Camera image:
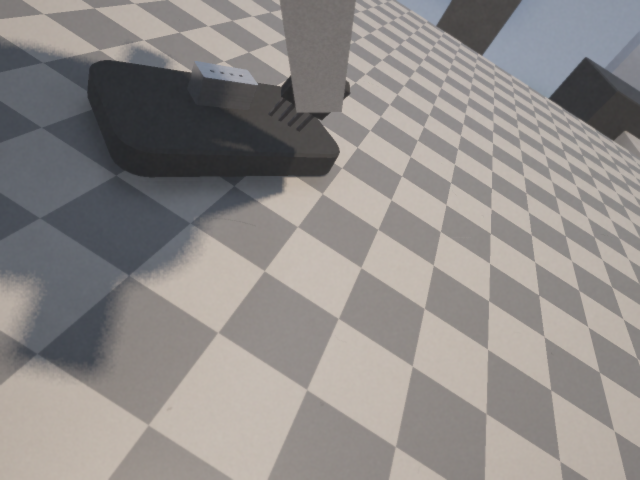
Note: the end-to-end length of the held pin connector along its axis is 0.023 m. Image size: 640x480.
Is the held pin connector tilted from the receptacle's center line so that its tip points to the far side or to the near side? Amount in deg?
Far side, 12.3 deg
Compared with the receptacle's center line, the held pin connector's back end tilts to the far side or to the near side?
Near side
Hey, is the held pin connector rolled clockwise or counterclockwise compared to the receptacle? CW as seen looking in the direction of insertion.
Clockwise
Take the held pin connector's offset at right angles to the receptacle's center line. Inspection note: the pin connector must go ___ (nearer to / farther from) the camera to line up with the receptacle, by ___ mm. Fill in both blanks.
Farther from, 18 mm
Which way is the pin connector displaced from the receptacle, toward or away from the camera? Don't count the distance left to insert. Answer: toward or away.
toward
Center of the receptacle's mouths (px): [227, 73]
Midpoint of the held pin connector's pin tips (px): [284, 122]
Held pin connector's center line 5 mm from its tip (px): [293, 112]
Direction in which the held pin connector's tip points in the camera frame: [-0.62, 0.40, 0.68]
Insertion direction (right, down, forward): [-0.43, 0.66, 0.62]
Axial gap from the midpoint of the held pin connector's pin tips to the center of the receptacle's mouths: 1 mm
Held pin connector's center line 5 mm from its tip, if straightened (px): [290, 108]
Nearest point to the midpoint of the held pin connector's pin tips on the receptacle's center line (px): [228, 69]
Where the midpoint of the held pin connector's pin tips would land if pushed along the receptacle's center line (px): [282, 126]
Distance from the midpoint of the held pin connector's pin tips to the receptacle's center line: 29 mm
